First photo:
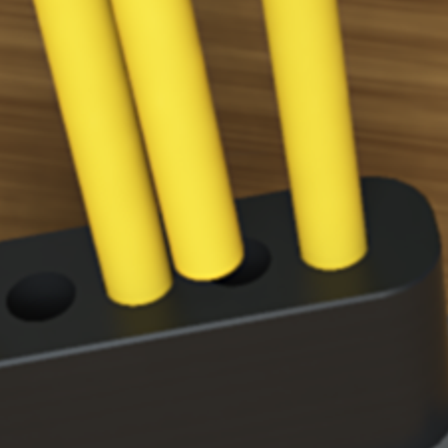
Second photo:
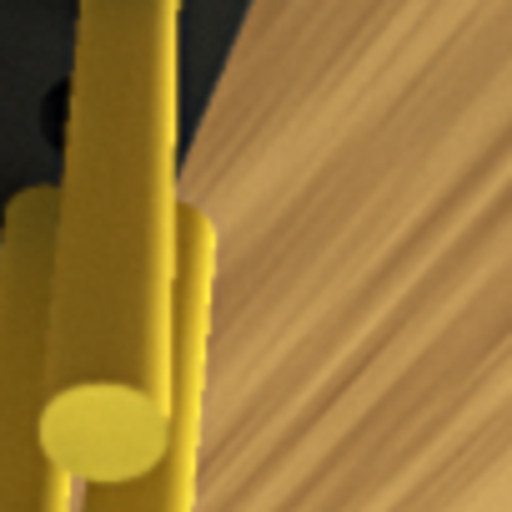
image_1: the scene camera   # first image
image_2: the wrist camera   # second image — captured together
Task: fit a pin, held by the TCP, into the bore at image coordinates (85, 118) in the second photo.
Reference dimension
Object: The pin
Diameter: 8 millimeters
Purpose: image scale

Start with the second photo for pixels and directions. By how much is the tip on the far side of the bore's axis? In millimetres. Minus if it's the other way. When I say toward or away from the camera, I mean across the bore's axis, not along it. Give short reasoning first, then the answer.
The second photo: tip at (168, 239), bore at (85, 118)
The first photo: tip at (208, 255), bore at (236, 261)
Let g be the gap along the axis, d the offset away from the second photo's camera, and s the offset to the right in the second photo
s ≈ 7.8 mm
In the second photo it looks 9.4 mm out along the axis: 0.53 g + 0.85 d - 0.04 s = 9.4
In the first photo it looks 1.2 mm out along the axis: 0.73 g - 0.19 d - 0.65 s = 1.2
Solving: g = 9.9 mm, d = 5.2 mm
Final answer: 5.2

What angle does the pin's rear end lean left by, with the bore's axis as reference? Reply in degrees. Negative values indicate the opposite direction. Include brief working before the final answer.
Tip at (168, 239)
30 mm back along its center line: (139, 481)
If it were straight, that would be at (163, 481)
The difference has a component of 23.8 px left
At about 13.46 px/mm, that's 23.8 / 13.46 = 1.8 mm
Its rear end leans asin(1.8 / 30) = 3° that way, so its tip points right
Final answer: 3

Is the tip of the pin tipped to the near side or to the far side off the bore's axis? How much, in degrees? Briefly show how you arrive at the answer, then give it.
If it were straight, the pin would be seen about 36° from end-on
It's seen about 36° from end-on
Its rear end leans 36 - 36 = 0°
Final answer: 0°

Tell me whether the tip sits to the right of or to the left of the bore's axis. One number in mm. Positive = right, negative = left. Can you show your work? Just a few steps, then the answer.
Tip at (168, 239), bore at (85, 118)
Gap along the axis ≈ 10.0 mm
Pushed straight in, it lands at (170, 173)
Its miss has a component of 87.4 px right
Scale that way ≈ 11.15 px/mm
Offset = 87.4 / 11.15 = 7.8 mm
Final answer: 7.8

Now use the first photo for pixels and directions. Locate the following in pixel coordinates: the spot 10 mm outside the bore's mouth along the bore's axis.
(224, 199)

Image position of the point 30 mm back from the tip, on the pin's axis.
(158, 35)

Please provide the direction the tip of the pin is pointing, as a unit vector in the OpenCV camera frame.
[0.13, 0.68, 0.72]

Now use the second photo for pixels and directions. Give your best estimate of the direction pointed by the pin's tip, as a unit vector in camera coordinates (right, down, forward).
[0.13, -0.73, 0.67]

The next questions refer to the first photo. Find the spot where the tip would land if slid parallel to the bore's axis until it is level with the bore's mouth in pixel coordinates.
(221, 317)

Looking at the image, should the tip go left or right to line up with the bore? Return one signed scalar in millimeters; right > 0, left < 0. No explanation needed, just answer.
3.0

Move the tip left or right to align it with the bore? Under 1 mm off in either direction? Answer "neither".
right
